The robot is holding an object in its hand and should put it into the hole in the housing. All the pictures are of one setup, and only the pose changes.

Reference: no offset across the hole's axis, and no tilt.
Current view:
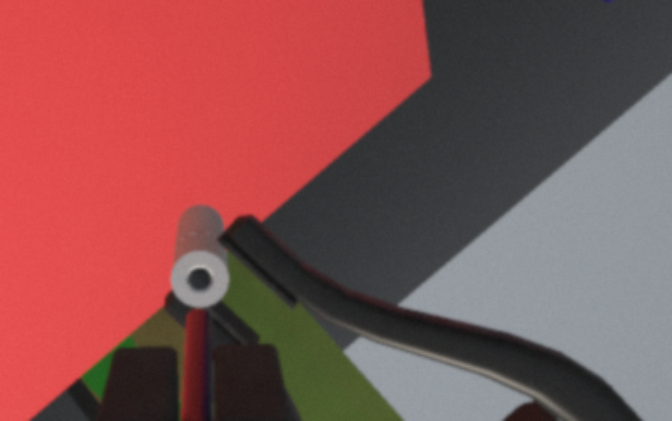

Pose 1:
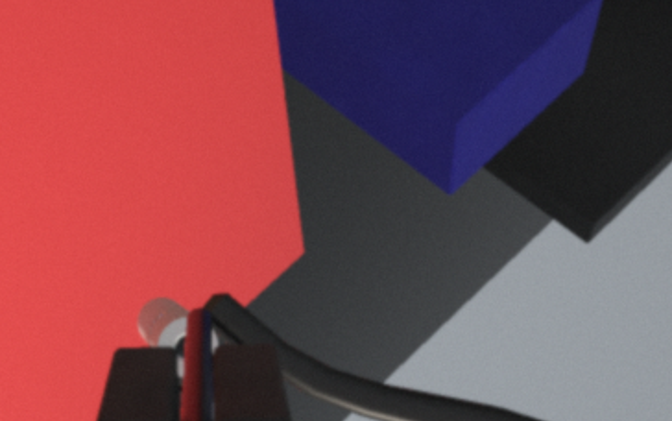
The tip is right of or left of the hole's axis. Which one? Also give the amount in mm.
0 mm
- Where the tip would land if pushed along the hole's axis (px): (187, 311)
